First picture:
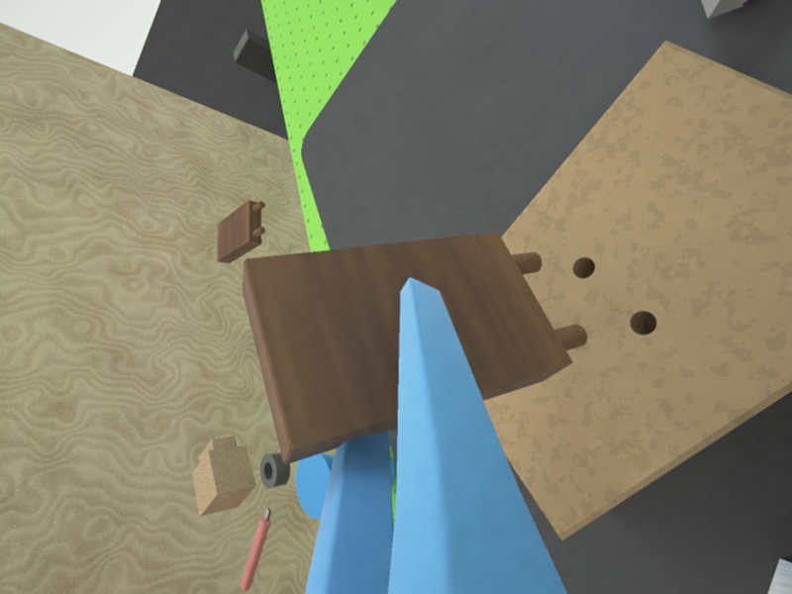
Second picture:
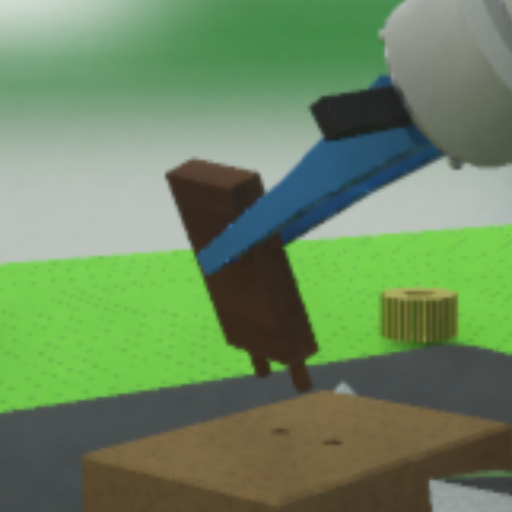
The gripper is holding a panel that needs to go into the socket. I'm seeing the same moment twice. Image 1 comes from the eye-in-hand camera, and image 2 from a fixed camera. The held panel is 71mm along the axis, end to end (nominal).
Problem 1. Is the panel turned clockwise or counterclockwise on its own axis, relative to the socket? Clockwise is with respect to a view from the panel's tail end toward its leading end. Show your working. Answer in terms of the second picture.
Across its leading end, its midline runs from (277, 385) to (290, 376)
Matched to the socket, that would run from (279, 385) to (289, 376)
So it's rolled about 14° clockwise
Answer: clockwise

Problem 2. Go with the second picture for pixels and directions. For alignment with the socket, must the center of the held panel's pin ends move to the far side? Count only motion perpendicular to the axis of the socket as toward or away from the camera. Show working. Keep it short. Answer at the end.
The second picture: leading end at (284, 381), socket at (305, 437)
The first picture: leading end at (556, 296), socket at (611, 293)
Let g be the gap along the axis, d the offset away from the second picture's camera, and s the offset to the right in the second picture
s ≈ -6.5 mm
In the second picture it looks 16.8 mm out along the axis: 0.97 g + 0.25 d = 16.8
In the first picture it looks 4.7 mm across the axis (down is positive): -0.96 d - 0.27 s = 4.7
Solving: g = 18.1 mm, d = -3.1 mm
Answer: yes

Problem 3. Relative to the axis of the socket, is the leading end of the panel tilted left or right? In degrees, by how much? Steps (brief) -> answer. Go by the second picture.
Leading end at (284, 381)
50 mm back along its center line: (233, 236)
If it were straight, that would be at (283, 216)
The difference has a component of 49.9 px left
At about 3.39 px/mm, that's 49.9 / 3.39 = 14.7 mm
Its tail end leans asin(14.7 / 50) = 17° that way, so its leading end points right
Answer: 17 degrees right

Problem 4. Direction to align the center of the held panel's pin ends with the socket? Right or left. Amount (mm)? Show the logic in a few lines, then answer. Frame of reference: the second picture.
Leading end at (284, 381), socket at (305, 437)
Gap along the axis ≈ 18.2 mm
Pushed straight in, it lands at (284, 439)
Its miss has a component of 21.1 px left
Scale that way ≈ 3.27 px/mm
Offset = 21.1 / 3.27 = 6.5 mm
Answer: 6.5 mm right

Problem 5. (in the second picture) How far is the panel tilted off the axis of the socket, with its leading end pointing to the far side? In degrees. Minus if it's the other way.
16

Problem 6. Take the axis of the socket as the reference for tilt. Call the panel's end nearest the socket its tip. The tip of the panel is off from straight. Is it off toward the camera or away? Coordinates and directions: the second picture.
away

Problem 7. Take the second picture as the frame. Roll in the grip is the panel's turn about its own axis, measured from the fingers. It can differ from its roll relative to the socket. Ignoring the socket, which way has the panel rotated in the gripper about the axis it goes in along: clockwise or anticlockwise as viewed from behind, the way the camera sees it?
clockwise

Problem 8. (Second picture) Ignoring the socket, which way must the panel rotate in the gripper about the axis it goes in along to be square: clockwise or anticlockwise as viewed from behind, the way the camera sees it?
anticlockwise
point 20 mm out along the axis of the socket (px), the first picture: (581, 284)
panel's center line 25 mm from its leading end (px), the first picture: (475, 313)
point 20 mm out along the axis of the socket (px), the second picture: (305, 373)
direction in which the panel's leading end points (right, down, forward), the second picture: [0.28, 0.87, 0.40]
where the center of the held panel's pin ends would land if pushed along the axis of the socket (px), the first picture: (586, 303)

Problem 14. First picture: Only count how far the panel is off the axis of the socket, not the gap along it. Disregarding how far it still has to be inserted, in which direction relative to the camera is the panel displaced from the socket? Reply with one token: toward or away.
away

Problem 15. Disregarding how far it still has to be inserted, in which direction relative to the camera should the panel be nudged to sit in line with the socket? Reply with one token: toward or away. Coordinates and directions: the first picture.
toward

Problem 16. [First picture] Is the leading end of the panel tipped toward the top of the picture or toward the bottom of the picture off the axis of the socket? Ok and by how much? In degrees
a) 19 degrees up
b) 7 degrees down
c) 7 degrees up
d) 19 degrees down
a

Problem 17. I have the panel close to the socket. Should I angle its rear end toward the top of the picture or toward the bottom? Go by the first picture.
Top
